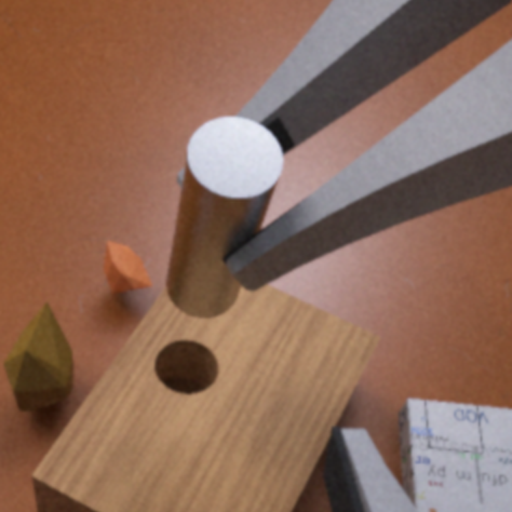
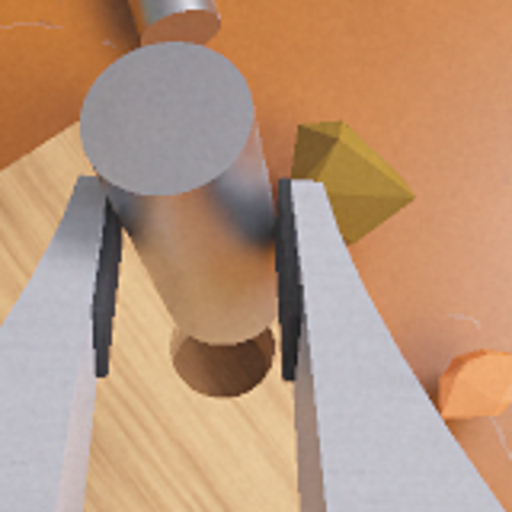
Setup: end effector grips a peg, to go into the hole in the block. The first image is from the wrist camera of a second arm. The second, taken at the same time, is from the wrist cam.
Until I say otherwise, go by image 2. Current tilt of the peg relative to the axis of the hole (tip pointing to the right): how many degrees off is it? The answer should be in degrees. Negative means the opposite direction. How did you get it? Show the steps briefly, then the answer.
Tip at [225, 284]
50 mm back along its center line: [178, 152]
If it were straight, that would be at [237, 172]
The difference has a component of 58.7 px to the left
At about 7.53 px/mm, that's 58.7 / 7.53 = 7.8 mm
Its back end leans asin(7.8 / 50) = 9° that way, so its tip points to the right
=> 9
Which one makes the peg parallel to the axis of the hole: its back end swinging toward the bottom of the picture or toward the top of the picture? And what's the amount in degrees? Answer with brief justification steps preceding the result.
Tip at [225, 284]
50 mm back along its center line: [178, 152]
If it were straight, that would be at [237, 172]
The difference has a component of 21.3 px toward the top of the picture
At about 6.9 px/mm, that's 21.3 / 6.9 = 3.1 mm
Its back end leans asin(3.1 / 50) = 4° that way, so its tip points toward the bottom of the picture
=> Down, 4°
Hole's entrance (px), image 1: [186, 366]
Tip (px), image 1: [202, 285]
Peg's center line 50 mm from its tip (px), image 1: [228, 183]
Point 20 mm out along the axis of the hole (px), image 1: [192, 333]
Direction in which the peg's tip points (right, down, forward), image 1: [-0.08, 0.32, 0.94]
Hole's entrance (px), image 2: [222, 347]
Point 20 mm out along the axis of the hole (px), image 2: [225, 322]
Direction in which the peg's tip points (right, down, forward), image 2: [0.14, 0.43, 0.89]
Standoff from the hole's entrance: 45.8 mm
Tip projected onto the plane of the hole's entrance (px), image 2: [218, 346]
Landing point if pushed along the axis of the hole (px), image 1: [187, 368]
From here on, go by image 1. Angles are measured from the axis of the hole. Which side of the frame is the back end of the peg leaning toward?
Right
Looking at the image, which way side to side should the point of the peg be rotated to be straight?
Right
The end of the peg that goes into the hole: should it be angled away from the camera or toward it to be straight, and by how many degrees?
Toward the camera, 9°
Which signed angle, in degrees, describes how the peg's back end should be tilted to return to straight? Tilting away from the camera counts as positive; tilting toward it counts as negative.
+9°
